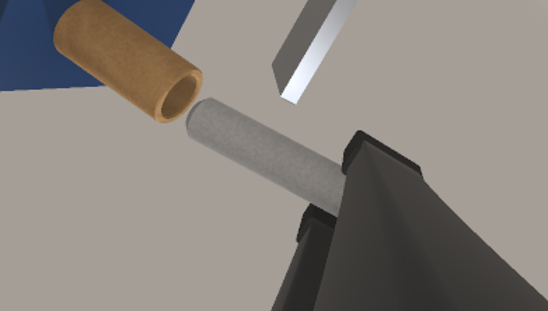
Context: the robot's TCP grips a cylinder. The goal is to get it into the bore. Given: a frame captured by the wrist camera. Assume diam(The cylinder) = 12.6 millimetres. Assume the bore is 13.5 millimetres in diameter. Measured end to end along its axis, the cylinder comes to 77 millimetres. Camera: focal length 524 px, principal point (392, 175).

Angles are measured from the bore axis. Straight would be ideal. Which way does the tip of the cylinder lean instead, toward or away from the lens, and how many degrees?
Away from the lens, 3°

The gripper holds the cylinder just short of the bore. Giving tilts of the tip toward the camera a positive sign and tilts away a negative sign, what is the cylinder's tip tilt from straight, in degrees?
-3°

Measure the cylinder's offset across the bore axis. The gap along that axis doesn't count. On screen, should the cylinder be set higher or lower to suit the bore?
higher

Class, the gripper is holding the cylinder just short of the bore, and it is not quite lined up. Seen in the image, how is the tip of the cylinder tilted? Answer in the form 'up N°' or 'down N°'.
down 7°
